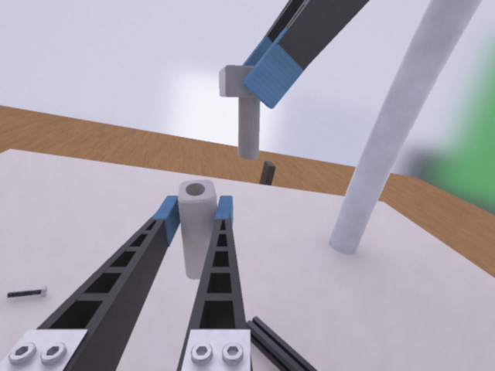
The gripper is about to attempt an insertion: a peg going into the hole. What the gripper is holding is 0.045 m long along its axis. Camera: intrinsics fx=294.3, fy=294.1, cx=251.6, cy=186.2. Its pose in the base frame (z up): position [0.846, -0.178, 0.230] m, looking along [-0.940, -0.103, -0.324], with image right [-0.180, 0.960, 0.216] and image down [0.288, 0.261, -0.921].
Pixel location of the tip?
(248, 155)

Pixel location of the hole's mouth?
(195, 189)

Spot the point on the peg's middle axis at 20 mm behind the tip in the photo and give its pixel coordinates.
(248, 118)

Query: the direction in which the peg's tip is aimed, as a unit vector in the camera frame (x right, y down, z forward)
[-0.02, 0.96, 0.29]

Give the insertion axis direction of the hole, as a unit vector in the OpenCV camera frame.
[0.00, 0.93, 0.37]

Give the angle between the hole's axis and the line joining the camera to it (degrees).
68°

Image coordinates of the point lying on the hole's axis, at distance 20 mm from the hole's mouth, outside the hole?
(192, 156)

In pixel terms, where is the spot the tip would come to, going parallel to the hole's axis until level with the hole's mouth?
(248, 191)

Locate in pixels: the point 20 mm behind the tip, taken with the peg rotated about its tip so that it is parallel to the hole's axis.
(247, 118)

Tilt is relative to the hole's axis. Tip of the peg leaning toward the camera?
Yes

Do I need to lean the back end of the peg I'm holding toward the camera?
Yes.

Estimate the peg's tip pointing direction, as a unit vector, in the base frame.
[0.01, 0.20, -0.98]

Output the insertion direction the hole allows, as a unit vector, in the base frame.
[-0.08, 0.21, -0.97]

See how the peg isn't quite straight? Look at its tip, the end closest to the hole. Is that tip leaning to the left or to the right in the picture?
Left

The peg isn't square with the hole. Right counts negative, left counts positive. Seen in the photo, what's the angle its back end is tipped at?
-2°

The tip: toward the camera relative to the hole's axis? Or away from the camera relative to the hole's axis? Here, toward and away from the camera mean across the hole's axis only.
Toward

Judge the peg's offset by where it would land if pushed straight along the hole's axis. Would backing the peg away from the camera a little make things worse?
No

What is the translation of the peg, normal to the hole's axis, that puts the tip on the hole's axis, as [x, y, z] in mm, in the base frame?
[2.2, -30.6, -6.7]

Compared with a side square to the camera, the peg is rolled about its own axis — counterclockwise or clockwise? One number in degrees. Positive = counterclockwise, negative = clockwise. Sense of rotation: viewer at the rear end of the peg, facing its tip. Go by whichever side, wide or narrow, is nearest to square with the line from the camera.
11

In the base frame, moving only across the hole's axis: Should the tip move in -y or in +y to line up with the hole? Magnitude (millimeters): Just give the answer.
-y, 30.6 mm

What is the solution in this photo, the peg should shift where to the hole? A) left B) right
A

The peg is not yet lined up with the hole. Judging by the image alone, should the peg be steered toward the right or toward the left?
Toward the left
